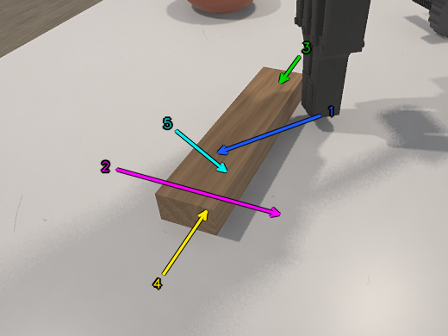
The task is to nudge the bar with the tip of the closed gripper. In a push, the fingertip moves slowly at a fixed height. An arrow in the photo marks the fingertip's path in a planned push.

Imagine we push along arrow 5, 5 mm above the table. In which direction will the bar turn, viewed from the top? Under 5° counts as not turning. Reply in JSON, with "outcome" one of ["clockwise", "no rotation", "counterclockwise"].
{"outcome": "counterclockwise"}
